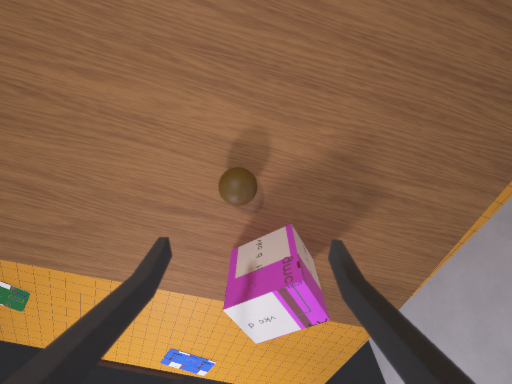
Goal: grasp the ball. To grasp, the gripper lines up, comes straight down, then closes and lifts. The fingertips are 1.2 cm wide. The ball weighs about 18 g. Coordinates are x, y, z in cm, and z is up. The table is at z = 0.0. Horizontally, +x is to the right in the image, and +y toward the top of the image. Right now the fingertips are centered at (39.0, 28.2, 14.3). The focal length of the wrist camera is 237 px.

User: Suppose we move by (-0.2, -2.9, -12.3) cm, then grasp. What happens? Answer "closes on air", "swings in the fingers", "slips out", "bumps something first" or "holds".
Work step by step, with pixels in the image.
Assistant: Open fingertips: (214, 184) and (289, 185)
Their height above the table: 2.0 cm
Way in: clear.
The fingers overlap it by 1.8 cm from their tips.
Width at the pads: 3.7 cm
Once gripped, the pads press on it head-on.
Weight: about 18 g
Center of mass: (238, 186), 0.3 cm horizontally from the middle of where it's gripped
The pads can hold that.
Answer: holds
